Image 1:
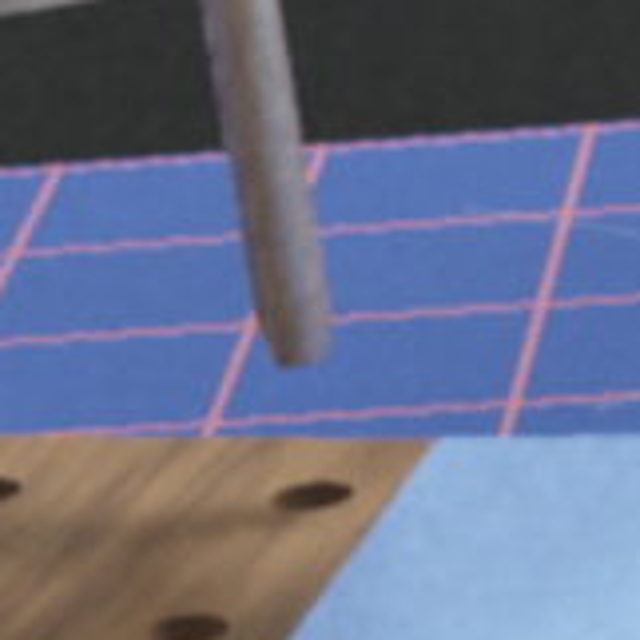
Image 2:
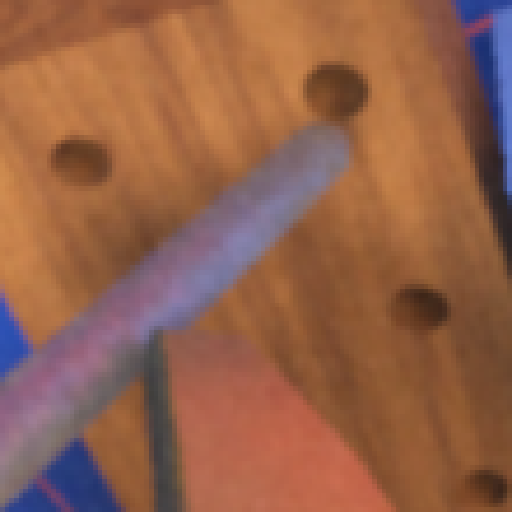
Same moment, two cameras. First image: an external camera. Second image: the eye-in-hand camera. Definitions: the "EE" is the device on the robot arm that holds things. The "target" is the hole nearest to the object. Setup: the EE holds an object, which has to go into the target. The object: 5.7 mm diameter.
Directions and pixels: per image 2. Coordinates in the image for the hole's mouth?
[335, 92]

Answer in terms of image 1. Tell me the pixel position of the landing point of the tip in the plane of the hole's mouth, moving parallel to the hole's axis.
[316, 494]

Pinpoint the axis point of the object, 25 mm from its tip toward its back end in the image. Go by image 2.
[228, 236]

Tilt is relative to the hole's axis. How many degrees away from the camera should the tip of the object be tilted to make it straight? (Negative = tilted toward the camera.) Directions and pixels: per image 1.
21°

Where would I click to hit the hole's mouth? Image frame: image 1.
[311, 496]

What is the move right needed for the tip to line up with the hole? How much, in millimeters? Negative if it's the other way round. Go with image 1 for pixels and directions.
0

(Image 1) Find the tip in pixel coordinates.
[301, 366]

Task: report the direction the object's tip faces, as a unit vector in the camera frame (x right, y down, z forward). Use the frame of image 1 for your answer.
[0.17, 0.98, 0.06]

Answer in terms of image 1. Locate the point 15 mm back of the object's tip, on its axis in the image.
[268, 170]

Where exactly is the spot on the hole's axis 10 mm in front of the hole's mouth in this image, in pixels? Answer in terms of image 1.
[296, 373]

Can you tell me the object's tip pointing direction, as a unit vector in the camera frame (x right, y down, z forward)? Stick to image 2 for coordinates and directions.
[0.52, -0.39, 0.76]

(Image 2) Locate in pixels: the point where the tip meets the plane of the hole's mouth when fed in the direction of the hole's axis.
[335, 86]

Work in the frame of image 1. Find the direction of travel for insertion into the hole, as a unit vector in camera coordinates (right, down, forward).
[0.13, 0.90, 0.41]

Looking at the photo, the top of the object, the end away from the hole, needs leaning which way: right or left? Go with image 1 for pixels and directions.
right

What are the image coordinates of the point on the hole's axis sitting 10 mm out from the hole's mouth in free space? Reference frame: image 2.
[330, 146]

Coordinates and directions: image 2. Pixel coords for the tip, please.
[330, 143]
